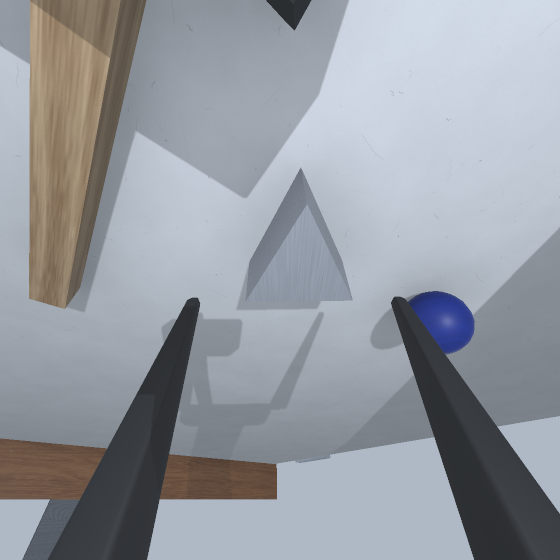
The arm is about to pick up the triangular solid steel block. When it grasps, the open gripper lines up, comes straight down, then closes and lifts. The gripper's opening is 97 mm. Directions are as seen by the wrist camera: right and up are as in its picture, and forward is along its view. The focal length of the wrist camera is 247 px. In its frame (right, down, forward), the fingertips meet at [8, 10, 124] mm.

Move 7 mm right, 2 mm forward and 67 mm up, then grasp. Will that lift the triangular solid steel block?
No

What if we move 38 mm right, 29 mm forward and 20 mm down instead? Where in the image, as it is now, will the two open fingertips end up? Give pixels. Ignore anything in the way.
[276, 329] and [432, 328]

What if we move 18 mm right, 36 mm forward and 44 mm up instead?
[245, 228] and [394, 228]

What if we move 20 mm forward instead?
[210, 298] and [376, 297]

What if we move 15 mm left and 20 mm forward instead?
[184, 297] and [350, 297]
